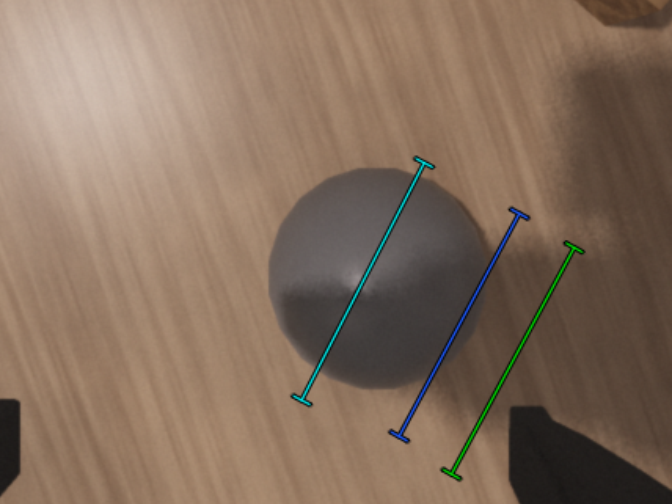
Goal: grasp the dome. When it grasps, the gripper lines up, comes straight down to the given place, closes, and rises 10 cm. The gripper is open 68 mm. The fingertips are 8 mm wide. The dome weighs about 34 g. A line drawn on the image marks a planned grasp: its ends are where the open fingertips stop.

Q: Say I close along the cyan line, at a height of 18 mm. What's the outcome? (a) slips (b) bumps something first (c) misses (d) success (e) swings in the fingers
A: a
